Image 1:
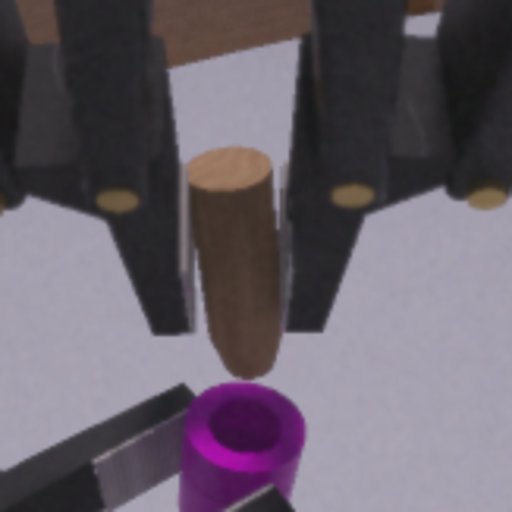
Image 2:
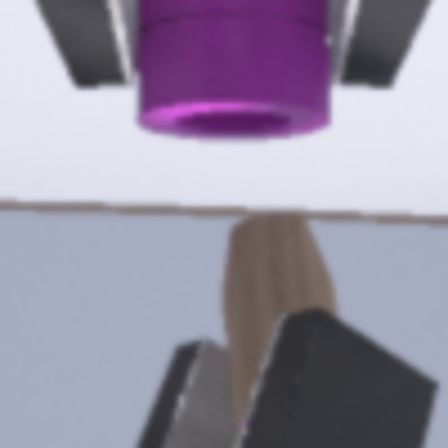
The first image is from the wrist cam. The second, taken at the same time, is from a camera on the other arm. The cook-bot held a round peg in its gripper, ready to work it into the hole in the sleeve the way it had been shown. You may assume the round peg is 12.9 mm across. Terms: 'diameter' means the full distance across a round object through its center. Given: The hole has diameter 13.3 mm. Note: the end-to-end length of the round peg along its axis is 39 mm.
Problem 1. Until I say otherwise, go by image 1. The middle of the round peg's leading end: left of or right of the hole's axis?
left
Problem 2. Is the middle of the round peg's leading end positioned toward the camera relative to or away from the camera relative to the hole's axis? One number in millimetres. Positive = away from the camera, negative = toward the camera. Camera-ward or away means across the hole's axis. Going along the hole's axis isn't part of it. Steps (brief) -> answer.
Image 1: tip at (249, 362), hole at (246, 424)
Image 2: tip at (268, 225), hole at (233, 123)
Let g be the gap along the axis, d the offset away from image 1's camera, and s the offset to the right in image 1
s ≈ -1.2 mm
In image 1 it looks 10.9 mm out along the axis: 0.68 g + 0.73 d = 10.9
In image 2 it looks 11.6 mm out along the axis: 0.98 g + 0.13 d + 0.15 s = 11.6
Solving: g = 11.5 mm, d = 4.3 mm
So: 4.3
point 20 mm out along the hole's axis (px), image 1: (260, 343)
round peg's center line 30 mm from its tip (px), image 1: (233, 220)
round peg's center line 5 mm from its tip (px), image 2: (274, 267)
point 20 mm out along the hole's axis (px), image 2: (233, 299)
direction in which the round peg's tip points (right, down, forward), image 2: [-0.12, -0.97, 0.19]
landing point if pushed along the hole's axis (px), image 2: (268, 126)
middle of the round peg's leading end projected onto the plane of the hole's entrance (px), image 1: (242, 406)
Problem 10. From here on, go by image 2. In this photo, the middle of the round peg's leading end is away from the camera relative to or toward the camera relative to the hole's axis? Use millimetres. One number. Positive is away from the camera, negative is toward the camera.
2.0
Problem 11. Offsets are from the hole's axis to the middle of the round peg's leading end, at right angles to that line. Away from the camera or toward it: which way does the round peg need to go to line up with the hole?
toward
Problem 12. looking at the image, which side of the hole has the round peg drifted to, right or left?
right
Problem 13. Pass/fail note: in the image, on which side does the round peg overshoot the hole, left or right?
Right
